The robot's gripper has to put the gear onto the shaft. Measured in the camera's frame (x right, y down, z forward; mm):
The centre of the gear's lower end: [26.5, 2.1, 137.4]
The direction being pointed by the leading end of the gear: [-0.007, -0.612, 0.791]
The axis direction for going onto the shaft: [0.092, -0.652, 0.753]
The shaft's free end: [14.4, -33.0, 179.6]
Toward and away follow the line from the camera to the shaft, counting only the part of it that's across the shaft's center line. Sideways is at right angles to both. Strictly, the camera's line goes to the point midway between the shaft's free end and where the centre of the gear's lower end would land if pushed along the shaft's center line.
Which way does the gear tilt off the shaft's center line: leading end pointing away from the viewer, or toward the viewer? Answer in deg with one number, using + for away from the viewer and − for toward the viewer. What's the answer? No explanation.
3
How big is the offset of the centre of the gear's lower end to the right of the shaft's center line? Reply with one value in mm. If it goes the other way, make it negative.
17.2
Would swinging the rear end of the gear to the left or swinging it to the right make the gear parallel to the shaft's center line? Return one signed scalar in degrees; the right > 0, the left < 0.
-6
